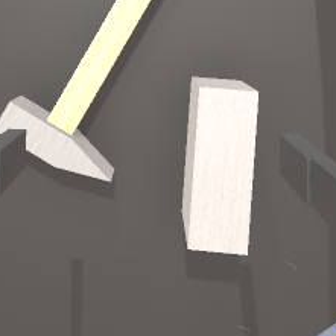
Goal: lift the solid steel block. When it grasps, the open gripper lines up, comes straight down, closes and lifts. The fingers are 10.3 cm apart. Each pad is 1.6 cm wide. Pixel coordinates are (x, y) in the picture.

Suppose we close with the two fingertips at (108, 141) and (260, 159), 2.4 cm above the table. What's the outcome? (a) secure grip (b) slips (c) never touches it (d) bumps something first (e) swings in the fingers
a
